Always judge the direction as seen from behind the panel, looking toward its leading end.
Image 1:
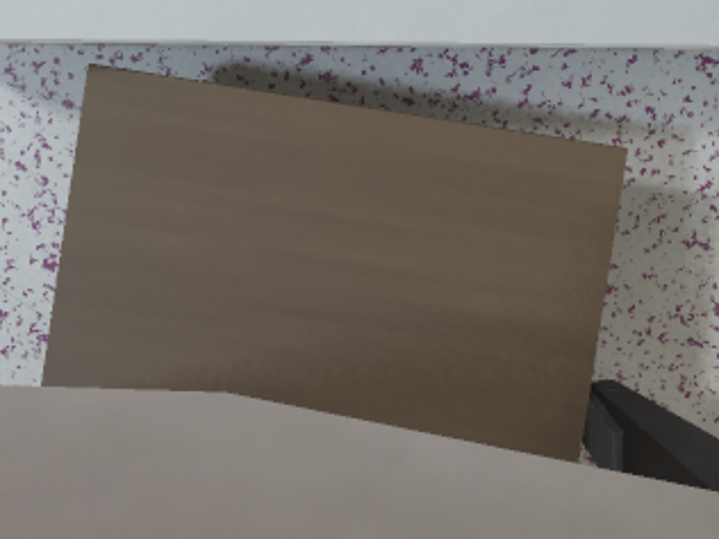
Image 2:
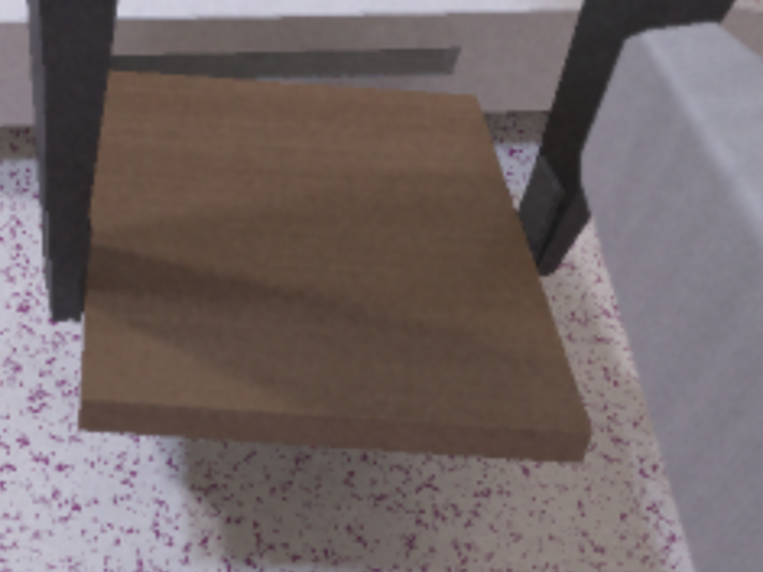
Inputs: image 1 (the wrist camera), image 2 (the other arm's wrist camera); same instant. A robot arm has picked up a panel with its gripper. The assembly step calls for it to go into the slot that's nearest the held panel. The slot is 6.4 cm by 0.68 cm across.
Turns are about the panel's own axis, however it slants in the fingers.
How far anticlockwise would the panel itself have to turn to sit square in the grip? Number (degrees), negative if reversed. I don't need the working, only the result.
1
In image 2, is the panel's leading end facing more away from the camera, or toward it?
Away
